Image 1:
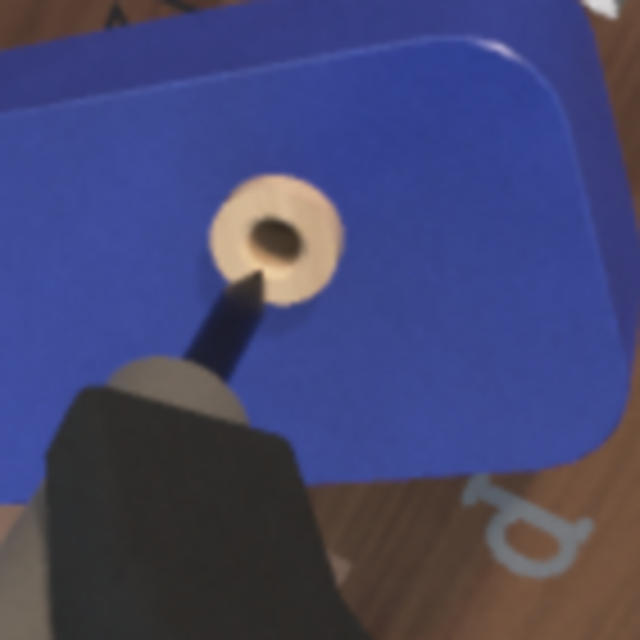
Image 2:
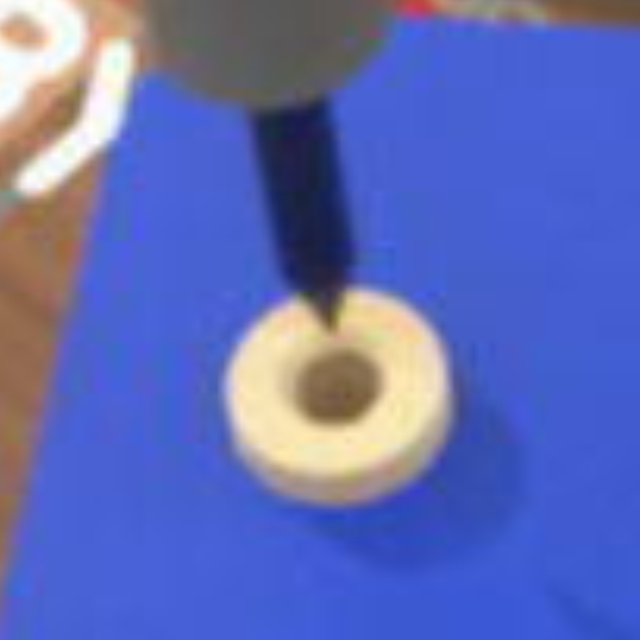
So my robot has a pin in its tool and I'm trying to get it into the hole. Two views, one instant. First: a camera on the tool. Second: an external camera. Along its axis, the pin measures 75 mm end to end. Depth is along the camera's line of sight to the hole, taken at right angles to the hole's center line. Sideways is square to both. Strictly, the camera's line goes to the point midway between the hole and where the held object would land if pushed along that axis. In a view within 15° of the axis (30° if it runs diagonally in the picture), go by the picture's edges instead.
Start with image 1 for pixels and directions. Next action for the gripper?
It's lined up and straight, so push it straight in.
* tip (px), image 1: (260, 272)
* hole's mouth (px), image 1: (272, 247)
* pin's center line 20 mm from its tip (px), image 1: (198, 382)
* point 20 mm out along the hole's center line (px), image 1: (213, 351)
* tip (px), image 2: (330, 329)
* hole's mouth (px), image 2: (336, 380)
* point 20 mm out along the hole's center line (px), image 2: (292, 154)
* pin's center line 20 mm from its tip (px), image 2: (286, 96)
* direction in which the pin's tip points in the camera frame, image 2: [0.02, 0.64, 0.77]
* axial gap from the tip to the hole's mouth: 5 mm
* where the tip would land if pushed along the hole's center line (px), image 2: (340, 380)
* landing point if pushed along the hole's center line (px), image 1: (273, 249)
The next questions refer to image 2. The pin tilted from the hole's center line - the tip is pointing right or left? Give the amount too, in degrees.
0°
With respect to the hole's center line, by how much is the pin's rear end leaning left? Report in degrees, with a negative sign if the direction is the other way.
0
